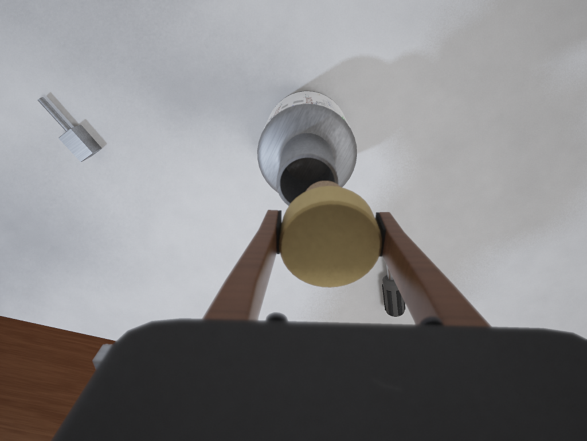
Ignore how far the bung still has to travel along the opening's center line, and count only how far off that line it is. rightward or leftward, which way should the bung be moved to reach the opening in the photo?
leftward

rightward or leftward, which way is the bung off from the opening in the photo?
rightward

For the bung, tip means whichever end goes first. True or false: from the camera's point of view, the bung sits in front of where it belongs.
False

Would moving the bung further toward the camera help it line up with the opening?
Yes
